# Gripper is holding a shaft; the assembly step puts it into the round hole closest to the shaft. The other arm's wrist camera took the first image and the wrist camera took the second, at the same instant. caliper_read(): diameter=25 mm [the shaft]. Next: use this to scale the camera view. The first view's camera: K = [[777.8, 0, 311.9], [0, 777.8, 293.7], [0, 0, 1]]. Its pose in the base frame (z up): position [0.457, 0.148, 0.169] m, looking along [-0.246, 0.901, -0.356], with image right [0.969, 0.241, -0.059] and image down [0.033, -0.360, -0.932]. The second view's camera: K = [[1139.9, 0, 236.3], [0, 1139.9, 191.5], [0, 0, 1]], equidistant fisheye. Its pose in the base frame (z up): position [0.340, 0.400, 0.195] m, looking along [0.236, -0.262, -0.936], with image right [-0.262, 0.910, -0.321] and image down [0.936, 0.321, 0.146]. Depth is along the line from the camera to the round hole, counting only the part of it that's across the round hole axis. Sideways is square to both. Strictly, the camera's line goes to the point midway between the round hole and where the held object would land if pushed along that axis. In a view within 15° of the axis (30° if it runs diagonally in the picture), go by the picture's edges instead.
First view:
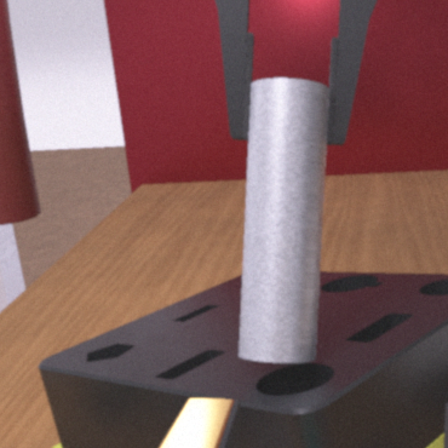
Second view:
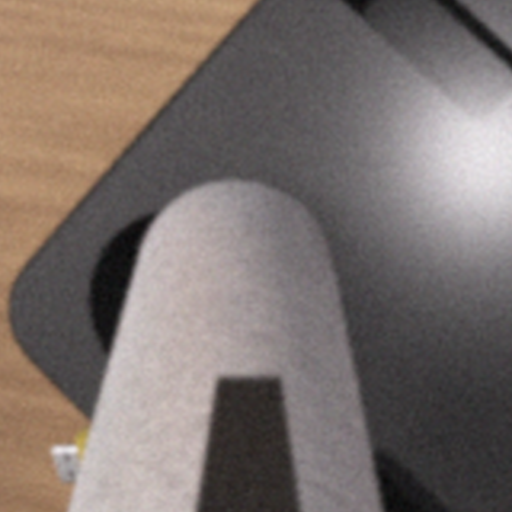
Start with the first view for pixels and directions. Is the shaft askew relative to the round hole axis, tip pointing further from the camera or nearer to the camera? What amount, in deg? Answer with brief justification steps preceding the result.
If it were straight, the shaft would be seen about 71° from end-on
It's seen about 83° from end-on
Its rear end leans 83 - 71 = 12° further from the camera, so its tip points nearer to the camera
Final answer: nearer, 12°
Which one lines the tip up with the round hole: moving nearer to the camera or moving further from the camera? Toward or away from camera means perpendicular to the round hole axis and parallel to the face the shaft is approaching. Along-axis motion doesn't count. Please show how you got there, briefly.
The first view: tip at [277, 357], round hole at [295, 378]
The second view: tip at [235, 274], round hole at [176, 303]
Let g be the gap along the axis, d the offset away from the first view's camera, and s the offset to the right in the first view
s ≈ -4.2 mm
In the first view it looks 8.0 mm out along the axis: 0.93 g + 0.36 d = 8.0
In the second view it looks -8.5 mm out along the axis: 0.3 g - 0.88 d + 0.38 s = -8.5
Solving: g = 4.9 mm, d = 9.5 mm
Final answer: nearer
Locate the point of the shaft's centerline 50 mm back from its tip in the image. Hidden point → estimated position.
[284, 202]
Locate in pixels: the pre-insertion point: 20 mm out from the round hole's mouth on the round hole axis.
[283, 319]
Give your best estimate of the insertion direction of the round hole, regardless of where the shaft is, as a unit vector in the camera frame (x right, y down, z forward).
[0.18, 0.95, 0.26]
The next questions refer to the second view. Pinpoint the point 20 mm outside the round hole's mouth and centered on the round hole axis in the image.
[130, 324]
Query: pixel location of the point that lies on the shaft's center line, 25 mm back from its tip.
[232, 352]
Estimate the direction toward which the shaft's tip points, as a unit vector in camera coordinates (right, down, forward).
[0.01, -0.27, 0.96]
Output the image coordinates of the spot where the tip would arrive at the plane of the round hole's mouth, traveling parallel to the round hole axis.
[243, 270]
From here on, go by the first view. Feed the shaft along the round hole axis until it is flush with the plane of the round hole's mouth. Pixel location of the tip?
[280, 371]
